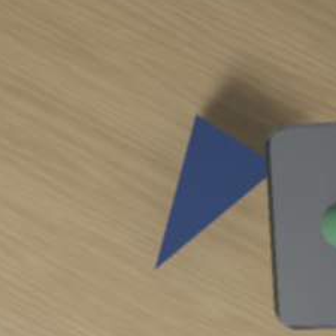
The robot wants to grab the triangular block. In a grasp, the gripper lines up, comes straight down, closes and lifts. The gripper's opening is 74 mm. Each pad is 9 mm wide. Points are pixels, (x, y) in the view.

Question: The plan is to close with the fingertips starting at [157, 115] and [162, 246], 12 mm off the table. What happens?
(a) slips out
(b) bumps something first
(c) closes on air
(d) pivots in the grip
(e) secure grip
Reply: b
